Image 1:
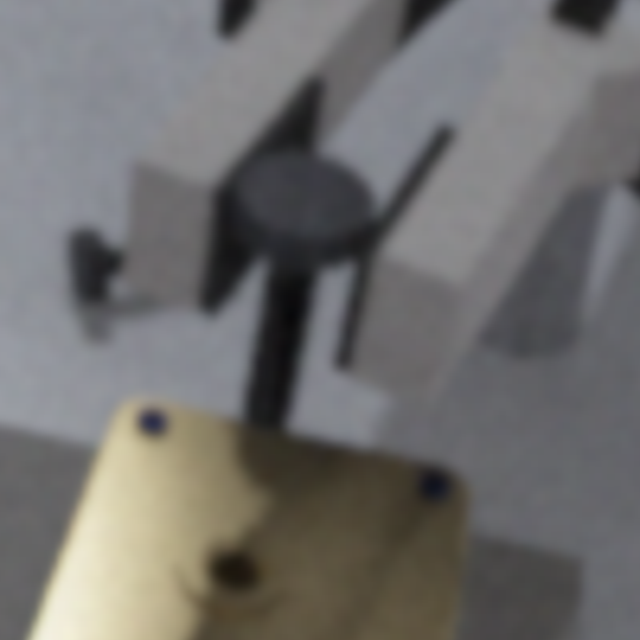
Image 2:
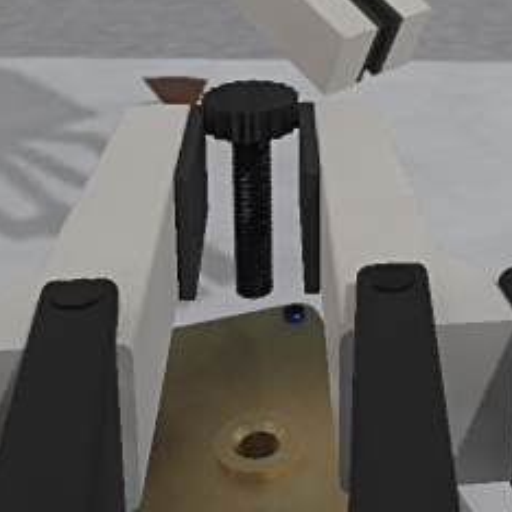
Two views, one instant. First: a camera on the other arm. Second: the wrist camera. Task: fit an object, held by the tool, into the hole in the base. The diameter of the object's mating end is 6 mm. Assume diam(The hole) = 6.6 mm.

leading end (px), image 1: [266, 415]
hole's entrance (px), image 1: [235, 564]
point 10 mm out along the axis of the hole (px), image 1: [246, 512]
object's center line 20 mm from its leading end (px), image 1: [291, 282]
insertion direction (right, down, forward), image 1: [-0.01, 0.74, 0.67]
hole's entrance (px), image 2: [258, 439]
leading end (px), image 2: [254, 289]
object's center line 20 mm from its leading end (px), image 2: [251, 170]
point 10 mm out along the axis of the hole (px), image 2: [256, 385]
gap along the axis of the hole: 27.0 mm
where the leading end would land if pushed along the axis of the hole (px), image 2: [258, 439]
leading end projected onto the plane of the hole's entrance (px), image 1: [235, 565]

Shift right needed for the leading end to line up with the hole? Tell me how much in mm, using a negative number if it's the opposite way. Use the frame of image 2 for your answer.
0.0

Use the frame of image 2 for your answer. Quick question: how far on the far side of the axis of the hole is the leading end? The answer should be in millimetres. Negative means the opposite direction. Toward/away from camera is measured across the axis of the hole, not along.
+0.1

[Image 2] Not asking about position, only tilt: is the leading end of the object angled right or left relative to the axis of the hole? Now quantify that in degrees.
0°

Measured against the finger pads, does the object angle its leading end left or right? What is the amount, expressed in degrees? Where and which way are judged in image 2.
0°
